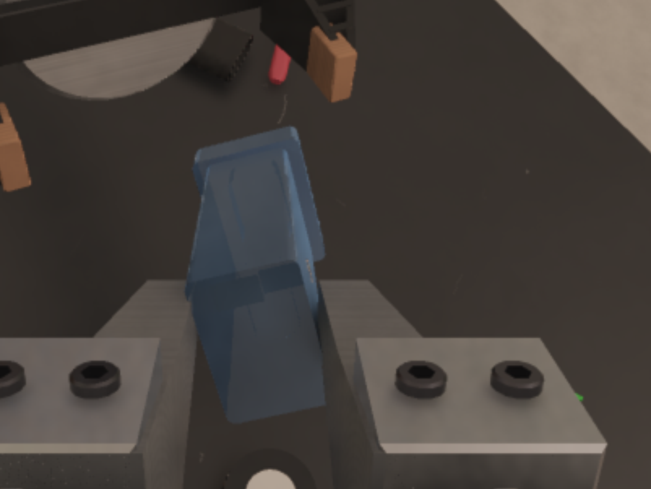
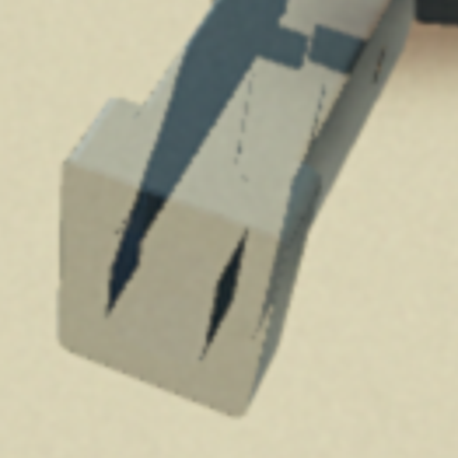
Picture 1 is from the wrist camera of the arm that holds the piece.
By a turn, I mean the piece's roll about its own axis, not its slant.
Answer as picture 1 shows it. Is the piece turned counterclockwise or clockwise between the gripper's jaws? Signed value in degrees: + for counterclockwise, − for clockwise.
14.5
